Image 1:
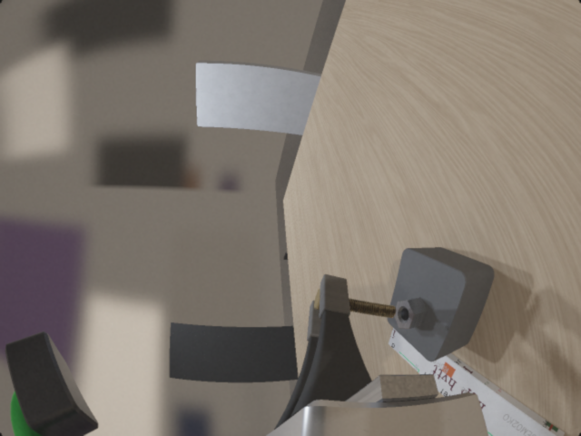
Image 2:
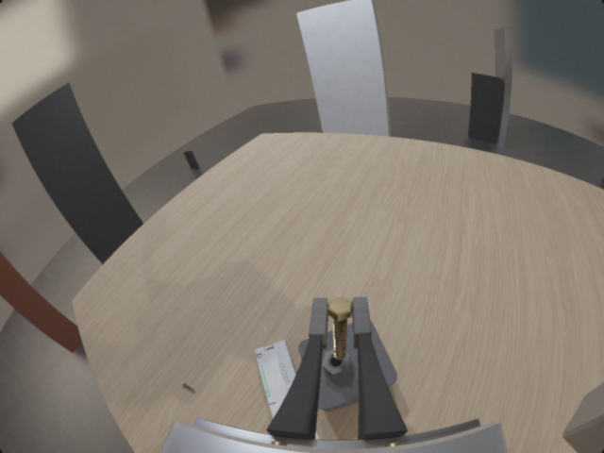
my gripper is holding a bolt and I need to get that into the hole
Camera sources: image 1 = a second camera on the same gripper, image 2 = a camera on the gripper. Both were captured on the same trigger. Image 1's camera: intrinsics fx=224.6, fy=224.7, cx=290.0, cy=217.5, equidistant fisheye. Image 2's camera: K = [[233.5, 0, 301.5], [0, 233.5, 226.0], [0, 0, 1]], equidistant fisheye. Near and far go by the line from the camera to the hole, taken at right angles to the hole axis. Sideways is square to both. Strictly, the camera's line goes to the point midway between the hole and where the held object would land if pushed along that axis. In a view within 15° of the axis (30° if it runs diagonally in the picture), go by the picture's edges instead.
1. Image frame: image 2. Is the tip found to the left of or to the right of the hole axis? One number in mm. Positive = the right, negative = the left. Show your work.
Tip at (340, 355), hole at (336, 360)
Gap along the axis ≈ 9.7 mm
Pushed straight in, it lands at (341, 358)
Its miss has a component of 5.3 px to the right
Scale that way ≈ 1.43 px/mm
Offset = 5.3 / 1.43 = 3.7 mm
=> 3.7

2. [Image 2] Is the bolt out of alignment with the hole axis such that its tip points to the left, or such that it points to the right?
left

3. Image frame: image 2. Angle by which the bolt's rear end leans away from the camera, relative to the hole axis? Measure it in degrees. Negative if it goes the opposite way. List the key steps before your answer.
Tip at (340, 355)
30 mm back along its center line: (340, 327)
If it were straight, that would be at (336, 340)
The difference has a component of 12.2 px further from the camera
At about 1.57 px/mm, that's 12.2 / 1.57 = 7.8 mm
Its rear end leans asin(7.8 / 30) = 15° that way, so its tip points nearer to the camera
=> 15

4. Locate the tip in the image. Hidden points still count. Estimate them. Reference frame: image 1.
(393, 312)

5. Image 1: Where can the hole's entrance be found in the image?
(403, 314)

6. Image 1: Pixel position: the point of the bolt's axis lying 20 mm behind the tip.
(364, 307)

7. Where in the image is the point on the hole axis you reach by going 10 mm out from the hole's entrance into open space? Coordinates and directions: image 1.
(391, 317)

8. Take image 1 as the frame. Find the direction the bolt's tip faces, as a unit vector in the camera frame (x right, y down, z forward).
[0.97, 0.26, -0.01]

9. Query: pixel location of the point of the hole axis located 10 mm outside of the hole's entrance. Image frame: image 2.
(334, 357)

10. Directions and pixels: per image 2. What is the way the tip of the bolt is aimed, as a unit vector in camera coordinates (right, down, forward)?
[0.10, 0.90, 0.42]

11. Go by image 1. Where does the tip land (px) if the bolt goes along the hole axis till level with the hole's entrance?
(404, 309)
